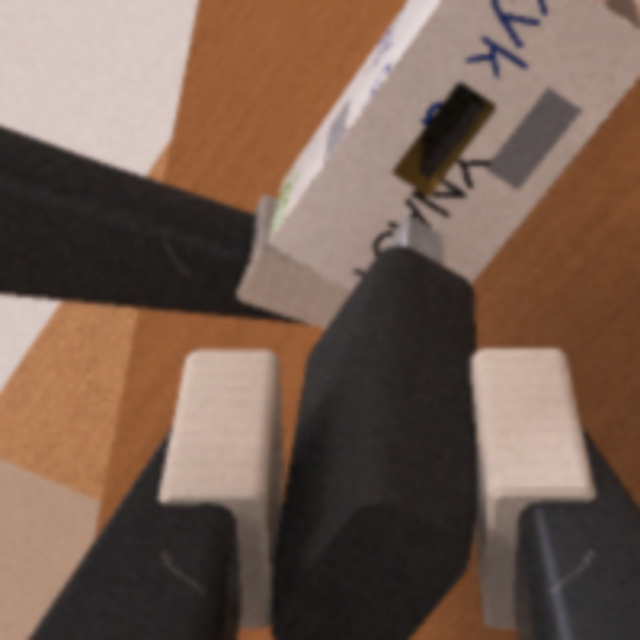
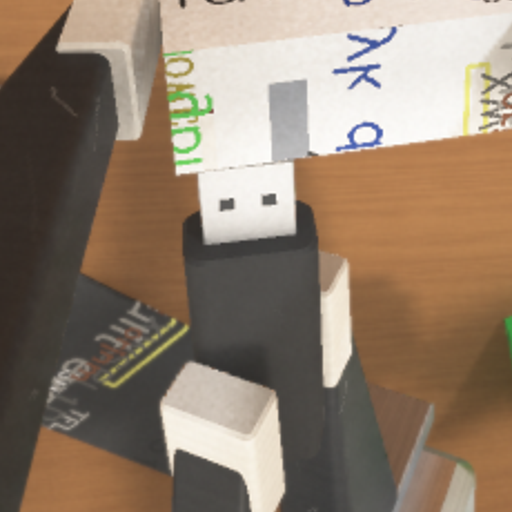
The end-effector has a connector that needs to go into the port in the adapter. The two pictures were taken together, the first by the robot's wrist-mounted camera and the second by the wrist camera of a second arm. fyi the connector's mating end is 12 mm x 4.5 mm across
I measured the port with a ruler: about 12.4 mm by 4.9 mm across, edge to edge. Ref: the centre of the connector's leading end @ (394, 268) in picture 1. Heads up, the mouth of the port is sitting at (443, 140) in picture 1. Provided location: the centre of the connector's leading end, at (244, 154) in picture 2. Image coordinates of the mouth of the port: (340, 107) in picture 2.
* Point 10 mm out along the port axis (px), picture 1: (442, 181)
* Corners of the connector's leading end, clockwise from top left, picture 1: (407, 213), (445, 234), (383, 321), (346, 300)
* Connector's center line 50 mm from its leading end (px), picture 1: (368, 590)
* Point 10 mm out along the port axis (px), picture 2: (341, 172)
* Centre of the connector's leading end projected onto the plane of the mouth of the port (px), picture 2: (240, 108)
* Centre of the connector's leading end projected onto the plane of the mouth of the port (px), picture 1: (397, 237)

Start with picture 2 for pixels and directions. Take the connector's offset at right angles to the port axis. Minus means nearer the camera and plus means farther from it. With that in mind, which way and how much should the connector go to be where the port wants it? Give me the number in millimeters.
-0.9 mm

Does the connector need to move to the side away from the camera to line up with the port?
No

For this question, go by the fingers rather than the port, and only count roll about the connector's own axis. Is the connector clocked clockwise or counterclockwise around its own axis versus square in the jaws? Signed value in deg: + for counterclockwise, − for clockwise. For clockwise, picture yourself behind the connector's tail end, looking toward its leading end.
-32

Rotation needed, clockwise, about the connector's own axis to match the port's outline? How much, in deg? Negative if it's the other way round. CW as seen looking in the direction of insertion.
+2

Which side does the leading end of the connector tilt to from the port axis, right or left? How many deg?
0 degrees

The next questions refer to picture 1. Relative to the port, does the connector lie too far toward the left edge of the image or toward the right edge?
It lies too far toward the left edge.

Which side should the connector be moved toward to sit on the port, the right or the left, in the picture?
right

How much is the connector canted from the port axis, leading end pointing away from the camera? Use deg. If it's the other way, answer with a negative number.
0
